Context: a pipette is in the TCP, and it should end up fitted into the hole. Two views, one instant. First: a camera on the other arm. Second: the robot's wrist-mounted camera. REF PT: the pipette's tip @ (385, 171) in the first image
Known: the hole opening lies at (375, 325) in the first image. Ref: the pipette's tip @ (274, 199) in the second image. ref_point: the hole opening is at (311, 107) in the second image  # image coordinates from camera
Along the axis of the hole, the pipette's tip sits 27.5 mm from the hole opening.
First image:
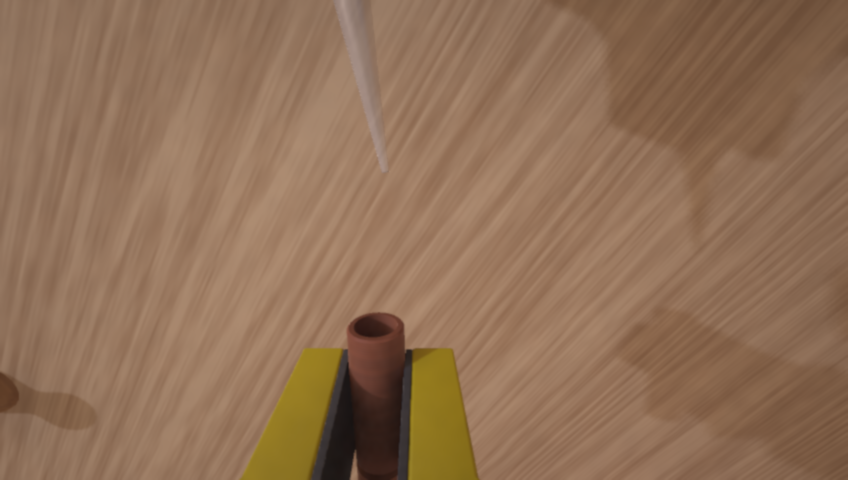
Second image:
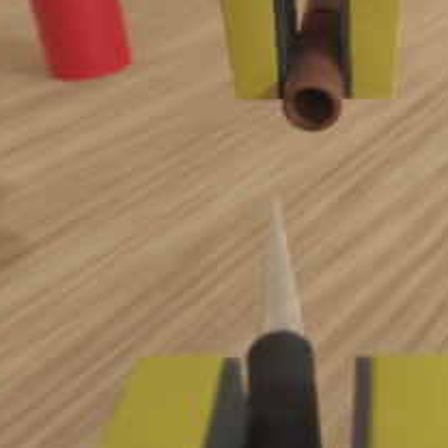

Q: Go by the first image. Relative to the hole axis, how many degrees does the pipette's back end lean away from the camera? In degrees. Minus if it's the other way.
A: -1

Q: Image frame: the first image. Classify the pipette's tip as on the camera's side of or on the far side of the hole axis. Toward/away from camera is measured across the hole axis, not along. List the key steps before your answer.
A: The first image: tip at (385, 171), hole at (375, 325)
The second image: tip at (274, 199), hole at (311, 107)
Let g be the gap along the axis, d the offset away from the first image's camera, and s the offset to the right in the first image
s ≈ 2.7 mm
In the first image it looks 22.9 mm out along the axis: 0.86 g + 0.51 d - 0.01 s = 22.9
In the second image it looks 13.8 mm out along the axis: 0.52 g + 0.8 d + 0.3 s = 13.8
Solving: g = 27.7 mm, d = -1.8 mm
Answer: Camera's side

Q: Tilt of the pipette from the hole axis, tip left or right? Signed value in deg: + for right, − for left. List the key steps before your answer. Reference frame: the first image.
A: Tip at (385, 171)
20 mm back along its center line: (357, 24)
If it were straight, that would be at (380, 24)
The difference has a component of 23.6 px left
At about 7.42 px/mm, that's 23.6 / 7.42 = 3.2 mm
Its back end leans asin(3.2 / 20) = 9° that way, so its tip points right
Answer: 9
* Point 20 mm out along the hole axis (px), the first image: (370, 217)
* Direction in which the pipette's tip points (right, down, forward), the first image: [0.16, 0.93, 0.33]
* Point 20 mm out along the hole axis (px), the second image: (299, 175)
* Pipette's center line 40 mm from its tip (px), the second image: (283, 440)
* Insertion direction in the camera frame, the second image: [0.02, -0.52, 0.85]
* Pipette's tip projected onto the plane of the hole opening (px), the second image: (294, 102)
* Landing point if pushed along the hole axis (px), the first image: (390, 328)

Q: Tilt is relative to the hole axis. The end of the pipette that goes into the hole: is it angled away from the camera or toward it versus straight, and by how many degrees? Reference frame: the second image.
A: Away from the camera, 4°
